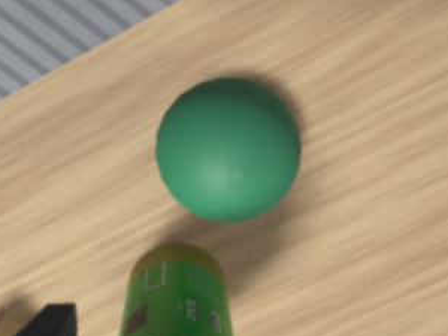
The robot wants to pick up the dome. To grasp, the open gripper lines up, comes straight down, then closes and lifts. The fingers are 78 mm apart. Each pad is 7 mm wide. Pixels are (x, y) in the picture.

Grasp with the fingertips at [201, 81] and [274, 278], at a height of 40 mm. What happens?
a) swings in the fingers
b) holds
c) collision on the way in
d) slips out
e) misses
e
